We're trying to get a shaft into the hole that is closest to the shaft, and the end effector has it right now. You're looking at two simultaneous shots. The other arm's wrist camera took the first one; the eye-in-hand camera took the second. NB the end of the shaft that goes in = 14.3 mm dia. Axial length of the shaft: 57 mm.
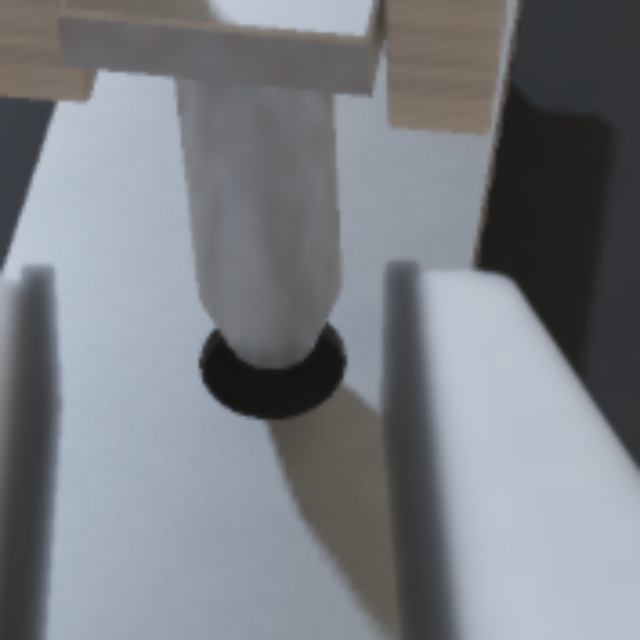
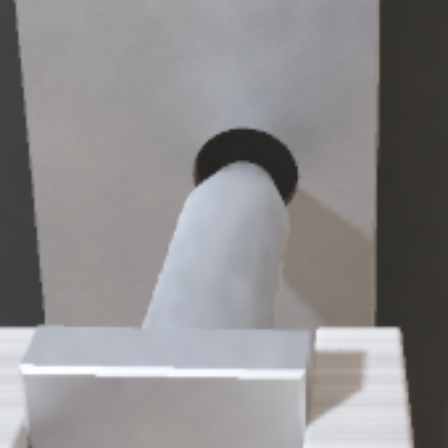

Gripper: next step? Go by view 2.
It's lined up and straight, so push it straight in.
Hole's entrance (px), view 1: (272, 360)
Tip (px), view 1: (273, 335)
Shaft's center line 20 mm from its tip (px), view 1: (263, 203)
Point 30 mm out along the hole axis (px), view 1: (257, 162)
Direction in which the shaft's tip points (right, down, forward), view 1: [0.05, 0.66, 0.75]
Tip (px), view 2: (243, 190)
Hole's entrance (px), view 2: (245, 175)
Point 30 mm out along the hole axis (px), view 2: (213, 297)
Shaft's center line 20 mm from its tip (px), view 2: (223, 270)
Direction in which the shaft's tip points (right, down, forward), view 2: [0.00, -0.34, 0.94]
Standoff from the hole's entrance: 4.2 mm
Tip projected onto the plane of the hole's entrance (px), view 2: (247, 175)
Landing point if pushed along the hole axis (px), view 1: (275, 361)
